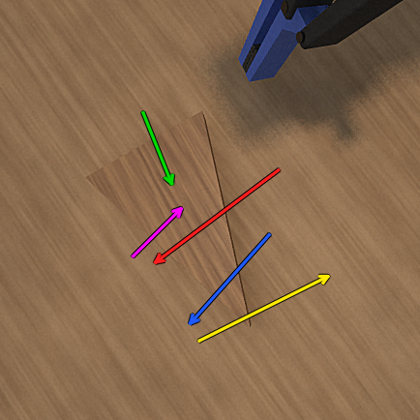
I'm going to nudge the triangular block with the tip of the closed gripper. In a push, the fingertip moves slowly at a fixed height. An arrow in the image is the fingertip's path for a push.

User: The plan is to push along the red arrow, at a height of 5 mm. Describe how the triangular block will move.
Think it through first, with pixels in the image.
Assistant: The push goes from [278, 169] to [155, 262].
In the image, it goes mostly left.
The center of mass is at [180, 205].
The push's line passes below the center of mass.
Pushing left, below the center of mass, turns it clockwise.
Answer: It slides, and turns clockwise by about 45° (seen from above).
